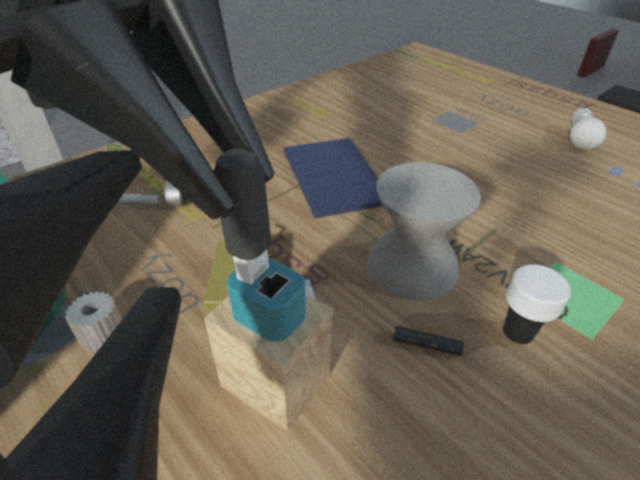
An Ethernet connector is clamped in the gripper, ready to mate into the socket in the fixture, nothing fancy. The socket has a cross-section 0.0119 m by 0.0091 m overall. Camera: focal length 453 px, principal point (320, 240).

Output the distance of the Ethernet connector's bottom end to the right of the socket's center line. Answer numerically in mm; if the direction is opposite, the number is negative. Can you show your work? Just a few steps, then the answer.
Bottom at (253, 273), socket at (273, 285)
Gap along the axis ≈ 1.2 mm
Pushed straight in, it lands at (253, 275)
Its miss has a component of 18.7 px left
Scale that way ≈ 2.56 px/mm
Offset = 18.7 / 2.56 = 7.3 mm
So: -7.3
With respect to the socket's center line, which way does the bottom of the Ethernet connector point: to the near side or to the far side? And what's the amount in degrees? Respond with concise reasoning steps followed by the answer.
Bottom at (253, 273)
50 mm back along its center line: (237, 166)
If it were straight, that would be at (240, 164)
The difference has a component of 1.4 px to the near side
At about 1.64 px/mm, that's 1.4 / 1.64 = 0.9 mm
Its rear end leans asin(0.9 / 50) = 1° that way, so its bottom points to the far side
So: far side, 1°
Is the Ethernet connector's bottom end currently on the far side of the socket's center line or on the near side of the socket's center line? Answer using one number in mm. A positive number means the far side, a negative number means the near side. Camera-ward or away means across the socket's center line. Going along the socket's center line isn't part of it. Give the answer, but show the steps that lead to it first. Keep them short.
Bottom at (253, 273), socket at (273, 285)
Gap along the axis ≈ 1.2 mm
Pushed straight in, it lands at (253, 275)
Its miss has a component of 12.6 px to the far side
Scale that way ≈ 1.83 px/mm
Offset = 12.6 / 1.83 = 6.9 mm
So: 6.9
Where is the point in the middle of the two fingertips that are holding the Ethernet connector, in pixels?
(245, 197)
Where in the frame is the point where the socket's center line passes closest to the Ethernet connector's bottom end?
(273, 283)
